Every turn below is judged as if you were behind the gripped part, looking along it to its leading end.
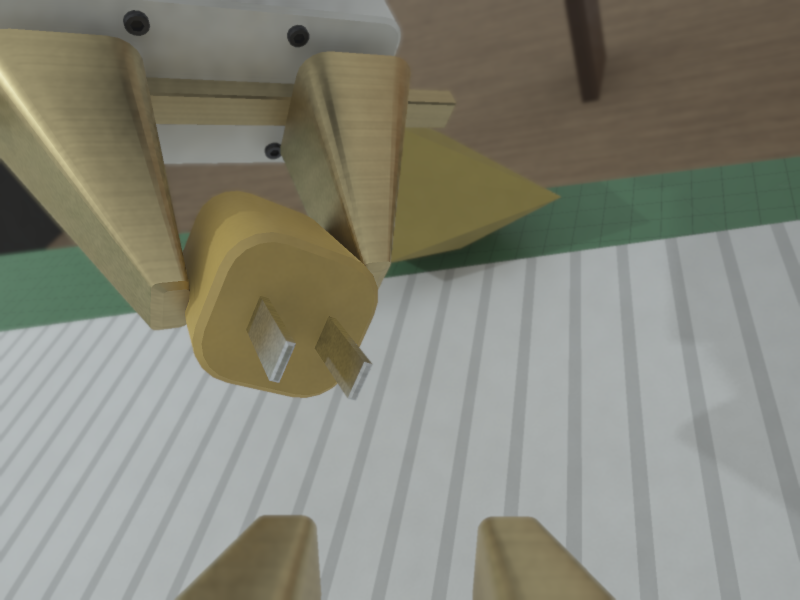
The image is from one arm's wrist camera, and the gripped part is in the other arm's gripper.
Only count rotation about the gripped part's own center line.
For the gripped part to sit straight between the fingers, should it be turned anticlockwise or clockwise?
clockwise
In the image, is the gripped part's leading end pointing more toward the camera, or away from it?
toward
